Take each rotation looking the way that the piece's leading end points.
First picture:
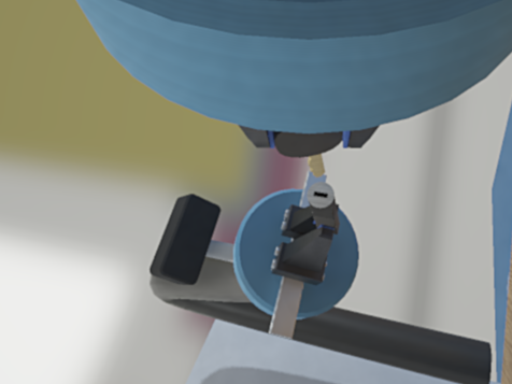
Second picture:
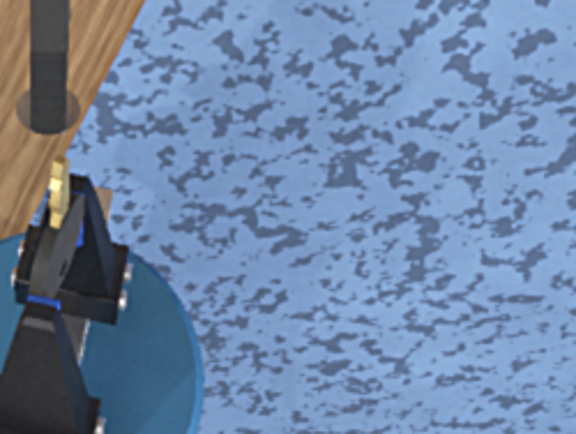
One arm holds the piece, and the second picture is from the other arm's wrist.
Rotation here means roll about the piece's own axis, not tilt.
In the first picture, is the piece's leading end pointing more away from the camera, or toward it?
Away

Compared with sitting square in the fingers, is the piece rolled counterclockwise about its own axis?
Yes

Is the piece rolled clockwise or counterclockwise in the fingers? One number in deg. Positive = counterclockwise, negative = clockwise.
10
